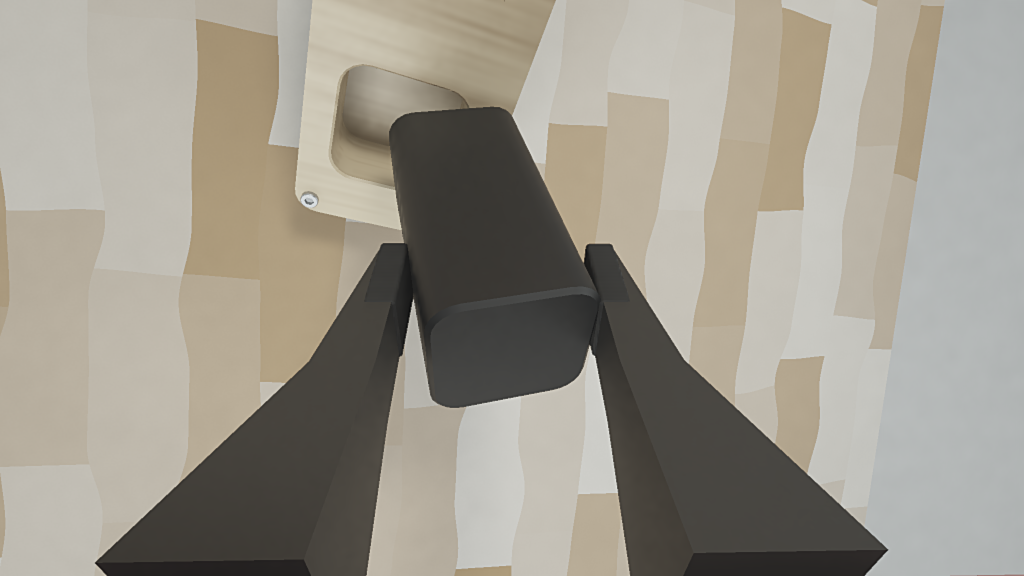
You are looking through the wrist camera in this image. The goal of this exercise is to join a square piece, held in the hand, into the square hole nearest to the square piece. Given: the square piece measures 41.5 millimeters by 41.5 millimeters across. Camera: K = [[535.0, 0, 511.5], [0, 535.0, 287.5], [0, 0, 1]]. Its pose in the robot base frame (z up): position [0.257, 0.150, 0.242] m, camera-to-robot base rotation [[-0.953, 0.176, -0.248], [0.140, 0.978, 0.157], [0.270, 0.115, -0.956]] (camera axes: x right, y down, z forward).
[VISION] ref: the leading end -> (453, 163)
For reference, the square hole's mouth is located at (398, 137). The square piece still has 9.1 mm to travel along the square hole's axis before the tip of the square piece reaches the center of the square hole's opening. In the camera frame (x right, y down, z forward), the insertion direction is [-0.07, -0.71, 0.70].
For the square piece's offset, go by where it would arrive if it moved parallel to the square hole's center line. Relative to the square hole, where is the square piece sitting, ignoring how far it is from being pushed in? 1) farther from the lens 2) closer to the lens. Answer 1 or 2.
1
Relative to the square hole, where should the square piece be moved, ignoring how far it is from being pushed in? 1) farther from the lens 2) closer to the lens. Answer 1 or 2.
2
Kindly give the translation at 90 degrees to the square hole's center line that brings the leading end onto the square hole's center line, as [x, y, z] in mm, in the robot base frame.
[18.5, -6.4, -0.6]
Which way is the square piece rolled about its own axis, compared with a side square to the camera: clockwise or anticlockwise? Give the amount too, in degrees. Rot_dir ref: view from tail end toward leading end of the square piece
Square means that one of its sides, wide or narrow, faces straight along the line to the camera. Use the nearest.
13 degrees clockwise
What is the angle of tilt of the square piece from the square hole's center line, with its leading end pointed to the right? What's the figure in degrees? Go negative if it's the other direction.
-10
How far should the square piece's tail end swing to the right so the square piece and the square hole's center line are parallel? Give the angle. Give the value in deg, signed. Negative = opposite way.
-10
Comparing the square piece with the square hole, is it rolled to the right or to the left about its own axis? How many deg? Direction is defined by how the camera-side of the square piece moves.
17 degrees left
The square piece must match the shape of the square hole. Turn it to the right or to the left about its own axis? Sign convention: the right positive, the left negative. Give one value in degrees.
17
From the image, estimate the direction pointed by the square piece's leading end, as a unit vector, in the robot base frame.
[-0.05, -0.63, -0.77]
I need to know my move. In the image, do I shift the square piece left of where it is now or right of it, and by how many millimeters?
Left of it, 19.4 mm
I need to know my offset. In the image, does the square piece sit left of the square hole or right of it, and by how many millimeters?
Right of it, 19.4 mm
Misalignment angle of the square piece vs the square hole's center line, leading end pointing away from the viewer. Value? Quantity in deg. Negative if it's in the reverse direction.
-1
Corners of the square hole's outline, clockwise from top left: (343, 59), (475, 99), (442, 200), (327, 172)
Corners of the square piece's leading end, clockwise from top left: (389, 115), (512, 106), (506, 202), (401, 214)
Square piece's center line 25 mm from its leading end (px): (467, 208)
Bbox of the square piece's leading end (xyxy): [389, 106, 512, 214]
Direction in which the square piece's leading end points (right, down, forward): [-0.25, -0.72, 0.65]
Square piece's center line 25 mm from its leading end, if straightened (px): (453, 207)
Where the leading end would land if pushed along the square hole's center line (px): (453, 149)
